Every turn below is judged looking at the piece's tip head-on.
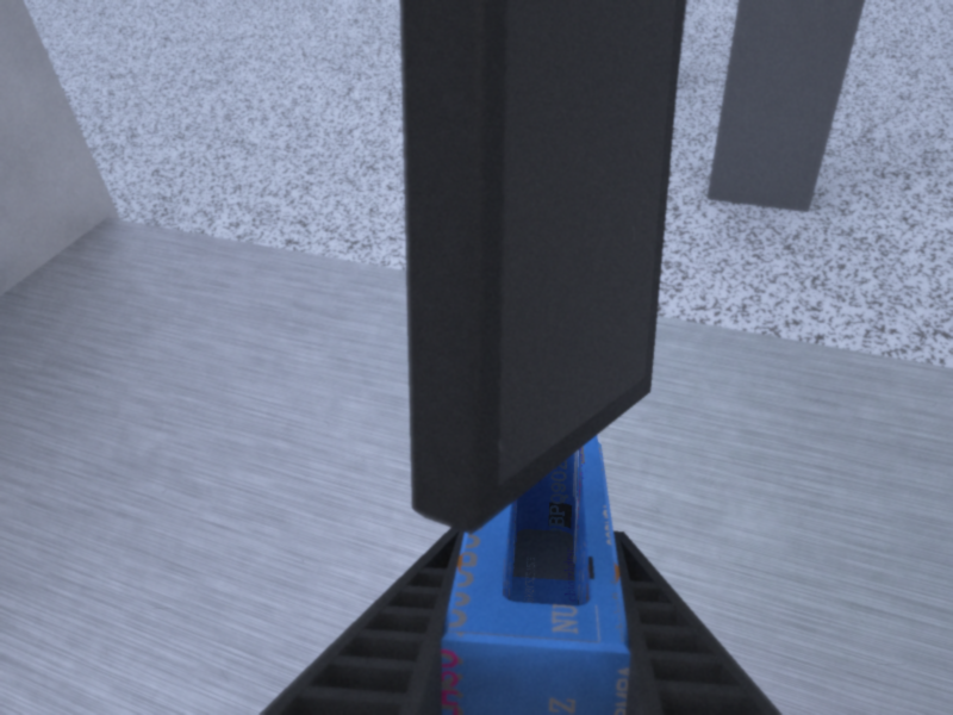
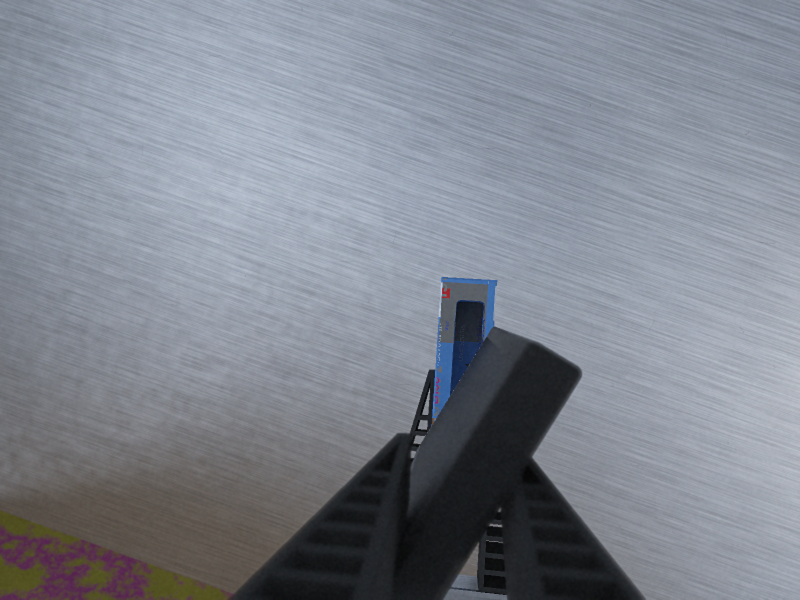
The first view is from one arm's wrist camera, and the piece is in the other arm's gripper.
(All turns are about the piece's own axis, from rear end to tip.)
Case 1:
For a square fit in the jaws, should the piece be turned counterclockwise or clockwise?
Clockwise
